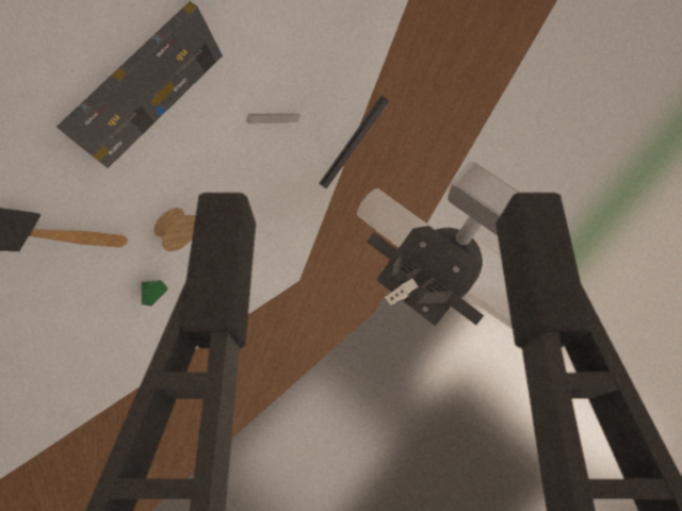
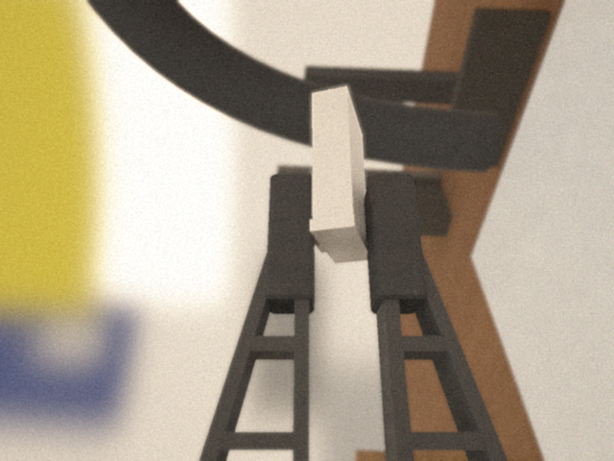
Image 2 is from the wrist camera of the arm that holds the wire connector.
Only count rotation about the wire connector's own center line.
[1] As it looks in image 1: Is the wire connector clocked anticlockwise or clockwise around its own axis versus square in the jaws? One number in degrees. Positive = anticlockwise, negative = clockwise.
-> -17
